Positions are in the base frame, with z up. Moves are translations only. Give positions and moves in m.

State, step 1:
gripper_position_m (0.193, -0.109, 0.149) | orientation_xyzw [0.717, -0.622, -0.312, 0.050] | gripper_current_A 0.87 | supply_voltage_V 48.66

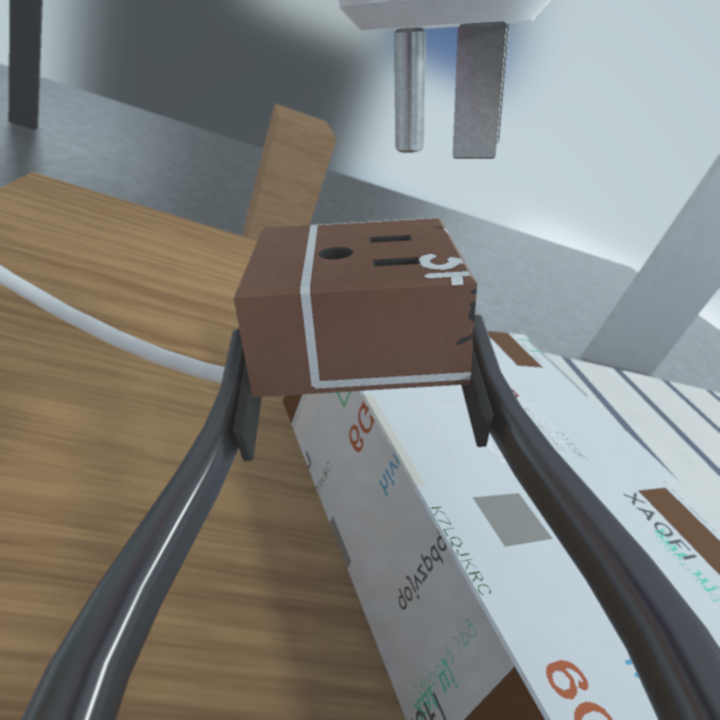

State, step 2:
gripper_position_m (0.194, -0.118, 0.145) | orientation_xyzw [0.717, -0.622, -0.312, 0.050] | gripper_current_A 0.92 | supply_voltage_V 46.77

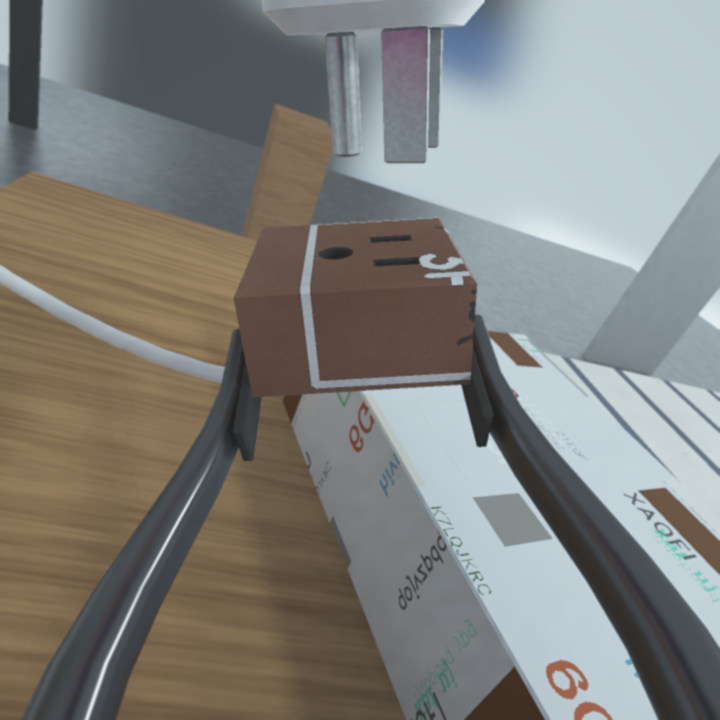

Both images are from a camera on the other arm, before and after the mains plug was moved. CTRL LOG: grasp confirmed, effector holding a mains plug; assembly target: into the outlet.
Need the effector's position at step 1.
(0.193, -0.109, 0.149)
